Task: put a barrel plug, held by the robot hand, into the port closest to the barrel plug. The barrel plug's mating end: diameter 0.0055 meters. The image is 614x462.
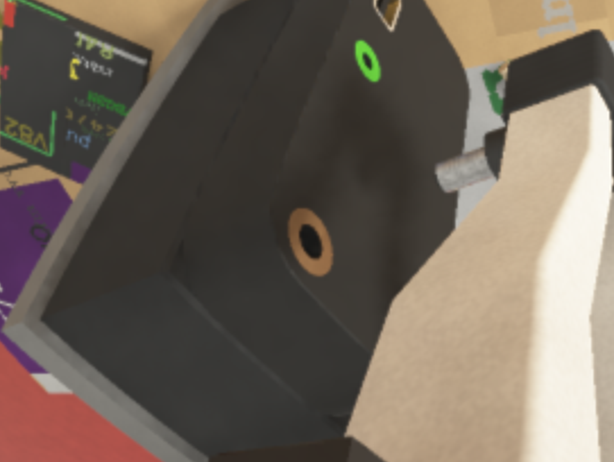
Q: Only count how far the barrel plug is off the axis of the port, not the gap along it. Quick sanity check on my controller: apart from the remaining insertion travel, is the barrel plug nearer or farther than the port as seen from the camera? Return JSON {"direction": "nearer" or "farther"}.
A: {"direction": "farther"}

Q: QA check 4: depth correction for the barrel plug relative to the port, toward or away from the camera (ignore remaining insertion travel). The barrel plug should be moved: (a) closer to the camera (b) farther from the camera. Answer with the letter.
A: a

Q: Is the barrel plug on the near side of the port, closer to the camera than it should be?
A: No

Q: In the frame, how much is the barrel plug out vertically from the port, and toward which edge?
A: 2.2 mm, toward the top edge

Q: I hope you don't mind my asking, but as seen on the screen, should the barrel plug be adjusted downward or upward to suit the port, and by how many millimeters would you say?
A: Downward, 2.2 mm

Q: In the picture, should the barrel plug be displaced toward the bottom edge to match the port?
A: Yes
